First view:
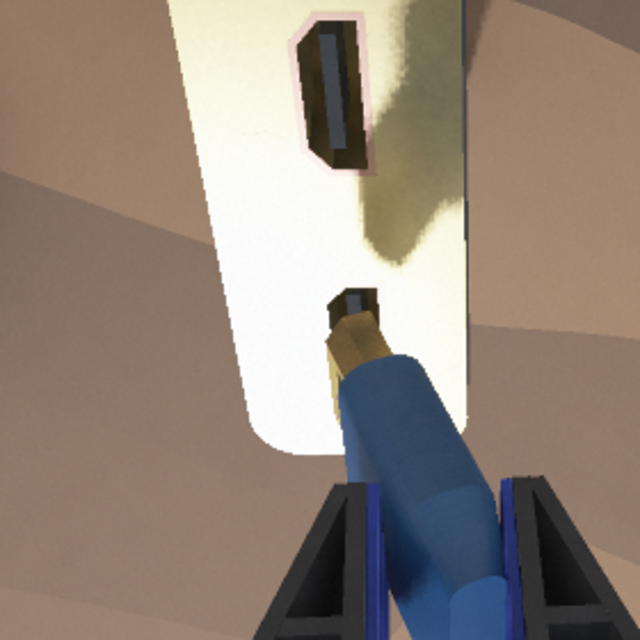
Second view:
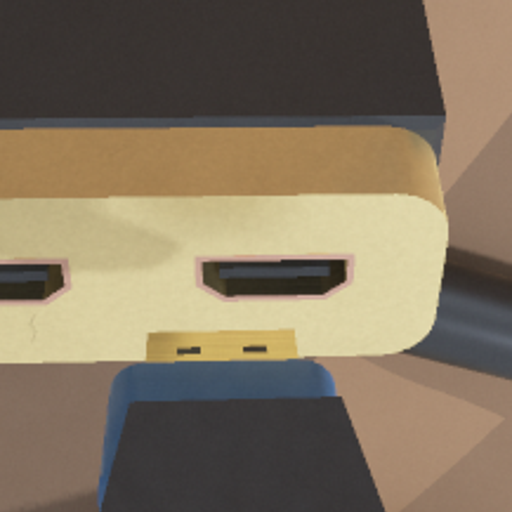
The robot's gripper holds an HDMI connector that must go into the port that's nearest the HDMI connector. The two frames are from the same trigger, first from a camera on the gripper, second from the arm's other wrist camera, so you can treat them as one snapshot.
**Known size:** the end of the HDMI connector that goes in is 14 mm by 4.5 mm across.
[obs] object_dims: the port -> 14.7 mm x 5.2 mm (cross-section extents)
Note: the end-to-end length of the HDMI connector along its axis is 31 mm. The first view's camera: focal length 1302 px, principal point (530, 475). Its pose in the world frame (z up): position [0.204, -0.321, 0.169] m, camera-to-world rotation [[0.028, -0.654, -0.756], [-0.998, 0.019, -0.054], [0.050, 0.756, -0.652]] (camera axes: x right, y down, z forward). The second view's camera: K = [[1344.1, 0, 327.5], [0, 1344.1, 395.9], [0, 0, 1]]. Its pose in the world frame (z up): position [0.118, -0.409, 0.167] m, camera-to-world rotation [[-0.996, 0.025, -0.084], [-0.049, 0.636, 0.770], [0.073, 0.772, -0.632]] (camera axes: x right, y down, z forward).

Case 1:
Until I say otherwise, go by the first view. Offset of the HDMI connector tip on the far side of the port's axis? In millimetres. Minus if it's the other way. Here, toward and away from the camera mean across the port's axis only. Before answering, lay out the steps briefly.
The first view: tip at (351, 370), port at (356, 341)
The second view: tip at (221, 350), port at (274, 277)
Let g be the gap along the axis, d the offset away from the first view's camera, and s the offset to the right in the first view
s ≈ -0.3 mm
In the first view it looks 2.8 mm out along the axis: 0.69 g + 0.73 d = 2.8
In the second view it looks -5.6 mm across the axis (right is positive): 0.98 d + 0.18 s = -5.6
Solving: g = 10.0 mm, d = -5.7 mm
So: -5.7
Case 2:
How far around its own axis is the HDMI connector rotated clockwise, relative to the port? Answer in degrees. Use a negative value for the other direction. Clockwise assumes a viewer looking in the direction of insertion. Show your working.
Across its tip, its midline runs from (328, 376) to (374, 364)
Matched to the port, that would run from (328, 376) to (374, 364)
So it's rolled about 0°
So: 0
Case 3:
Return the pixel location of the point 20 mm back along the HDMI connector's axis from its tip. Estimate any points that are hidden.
(427, 523)
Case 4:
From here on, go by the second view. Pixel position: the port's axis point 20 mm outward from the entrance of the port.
(285, 433)
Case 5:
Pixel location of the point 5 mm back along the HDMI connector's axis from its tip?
(222, 375)
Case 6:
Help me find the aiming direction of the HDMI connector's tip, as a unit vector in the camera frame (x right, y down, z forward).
[-0.08, -0.49, 0.87]
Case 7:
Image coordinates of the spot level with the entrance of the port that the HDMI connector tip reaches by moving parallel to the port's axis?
(219, 276)
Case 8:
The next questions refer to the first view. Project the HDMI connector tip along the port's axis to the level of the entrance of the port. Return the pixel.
(355, 299)
